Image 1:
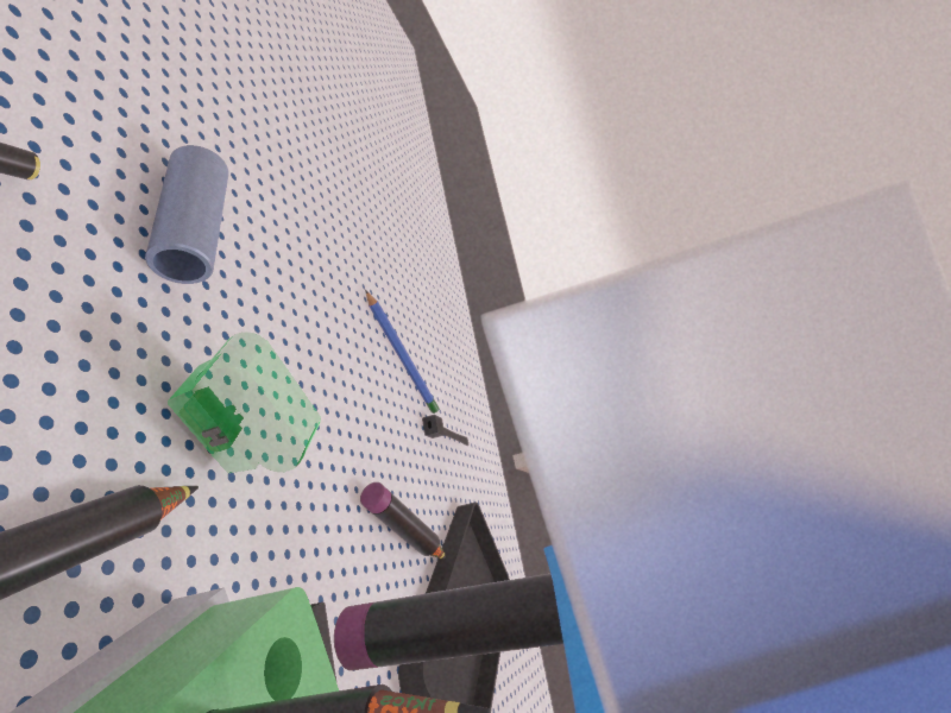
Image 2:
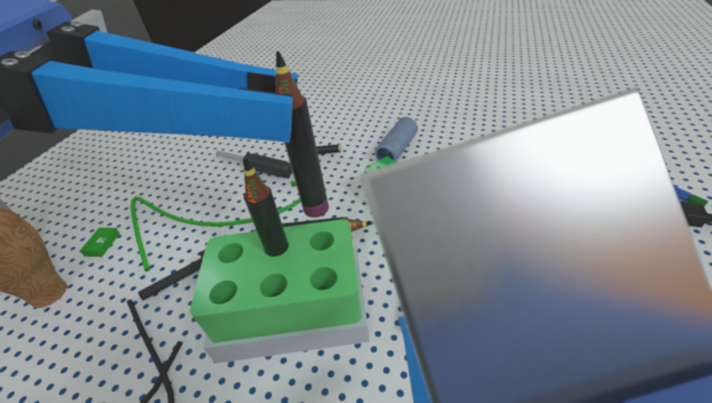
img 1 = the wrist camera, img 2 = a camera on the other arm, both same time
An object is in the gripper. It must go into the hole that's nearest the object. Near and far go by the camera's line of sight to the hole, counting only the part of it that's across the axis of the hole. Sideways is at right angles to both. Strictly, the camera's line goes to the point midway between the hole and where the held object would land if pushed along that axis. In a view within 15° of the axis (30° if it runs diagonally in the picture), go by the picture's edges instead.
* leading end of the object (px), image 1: [348, 637]
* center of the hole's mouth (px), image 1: [283, 669]
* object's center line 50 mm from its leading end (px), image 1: [502, 615]
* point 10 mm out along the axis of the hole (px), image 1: [310, 664]
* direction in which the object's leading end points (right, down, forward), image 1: [-0.92, 0.26, 0.28]
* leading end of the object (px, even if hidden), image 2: [316, 209]
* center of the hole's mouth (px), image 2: [321, 240]
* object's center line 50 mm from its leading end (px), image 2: [302, 150]
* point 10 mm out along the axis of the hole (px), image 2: [319, 231]
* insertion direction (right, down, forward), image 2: [0.08, 0.73, 0.68]
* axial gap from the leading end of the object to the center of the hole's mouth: 25.8 mm
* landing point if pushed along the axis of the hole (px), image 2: [322, 234]
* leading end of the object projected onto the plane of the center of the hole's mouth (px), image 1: [278, 650]
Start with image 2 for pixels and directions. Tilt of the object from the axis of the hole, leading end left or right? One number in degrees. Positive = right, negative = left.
1
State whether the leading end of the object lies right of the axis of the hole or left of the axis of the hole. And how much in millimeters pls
right, 1.0 mm
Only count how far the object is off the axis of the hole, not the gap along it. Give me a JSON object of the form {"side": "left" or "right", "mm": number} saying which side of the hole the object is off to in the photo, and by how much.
{"side": "right", "mm": 1.0}
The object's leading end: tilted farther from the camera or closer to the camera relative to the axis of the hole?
farther
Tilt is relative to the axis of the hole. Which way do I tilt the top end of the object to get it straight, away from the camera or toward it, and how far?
Away from the camera, 2 degrees
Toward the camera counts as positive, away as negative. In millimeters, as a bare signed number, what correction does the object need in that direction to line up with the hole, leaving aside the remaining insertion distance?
5.9
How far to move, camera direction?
5.9 mm toward the camera.
